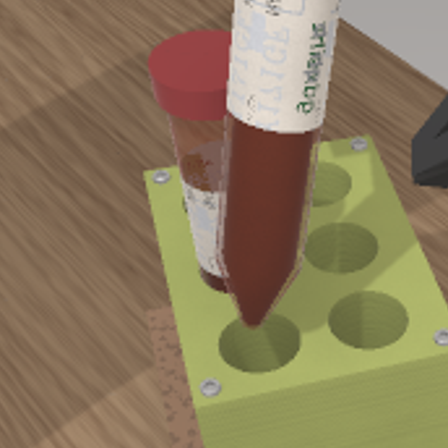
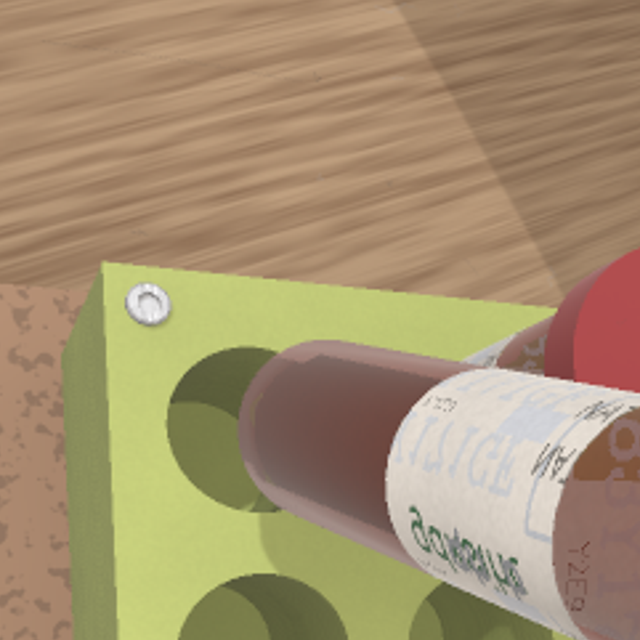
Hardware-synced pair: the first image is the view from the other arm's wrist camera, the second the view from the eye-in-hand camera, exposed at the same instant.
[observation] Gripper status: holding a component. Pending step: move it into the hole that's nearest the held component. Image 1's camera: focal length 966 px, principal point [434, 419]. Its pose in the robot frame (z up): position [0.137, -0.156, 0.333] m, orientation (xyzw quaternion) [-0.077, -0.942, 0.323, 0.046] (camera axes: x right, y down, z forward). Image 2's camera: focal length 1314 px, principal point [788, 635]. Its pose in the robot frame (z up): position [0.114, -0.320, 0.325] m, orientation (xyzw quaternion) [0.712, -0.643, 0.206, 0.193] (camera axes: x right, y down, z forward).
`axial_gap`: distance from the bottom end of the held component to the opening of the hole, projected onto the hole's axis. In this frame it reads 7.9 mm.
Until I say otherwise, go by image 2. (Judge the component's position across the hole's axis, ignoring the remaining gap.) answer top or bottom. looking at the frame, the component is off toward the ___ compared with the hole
top
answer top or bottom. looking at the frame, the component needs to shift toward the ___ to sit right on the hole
bottom
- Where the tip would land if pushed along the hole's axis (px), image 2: [259, 420]
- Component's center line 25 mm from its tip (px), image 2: [341, 435]
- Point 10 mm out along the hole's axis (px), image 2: [271, 421]
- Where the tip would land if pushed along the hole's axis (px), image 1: [254, 342]
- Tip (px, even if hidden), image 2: [270, 413]
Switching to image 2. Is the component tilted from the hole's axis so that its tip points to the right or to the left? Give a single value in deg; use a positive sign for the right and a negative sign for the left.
-9
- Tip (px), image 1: [251, 323]
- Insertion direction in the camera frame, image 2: [-0.54, -0.01, 0.84]
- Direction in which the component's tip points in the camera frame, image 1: [-0.21, 0.76, 0.62]
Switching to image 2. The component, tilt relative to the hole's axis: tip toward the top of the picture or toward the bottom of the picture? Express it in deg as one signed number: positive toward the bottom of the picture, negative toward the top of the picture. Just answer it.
-13
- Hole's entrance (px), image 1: [259, 341]
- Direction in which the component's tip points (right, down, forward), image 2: [-0.65, -0.23, 0.72]
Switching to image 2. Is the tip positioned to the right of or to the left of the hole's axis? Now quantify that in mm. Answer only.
Right, 0.3 mm
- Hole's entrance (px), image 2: [257, 430]
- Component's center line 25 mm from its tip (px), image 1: [260, 248]
